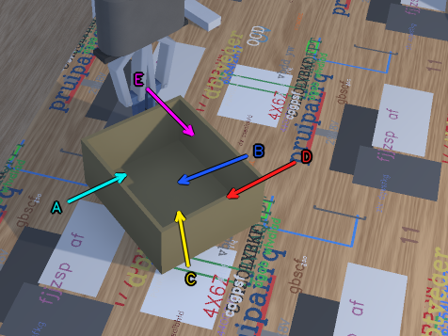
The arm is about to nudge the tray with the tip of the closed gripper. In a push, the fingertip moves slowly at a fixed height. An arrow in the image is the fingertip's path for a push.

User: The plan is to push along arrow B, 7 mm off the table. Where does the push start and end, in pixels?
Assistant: From [246, 156] to [179, 182]

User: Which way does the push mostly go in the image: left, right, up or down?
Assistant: left

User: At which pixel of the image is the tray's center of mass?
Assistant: [171, 185]

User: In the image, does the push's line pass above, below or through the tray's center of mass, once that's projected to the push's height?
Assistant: Above it

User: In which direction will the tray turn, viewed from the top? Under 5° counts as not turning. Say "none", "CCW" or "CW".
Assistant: CCW
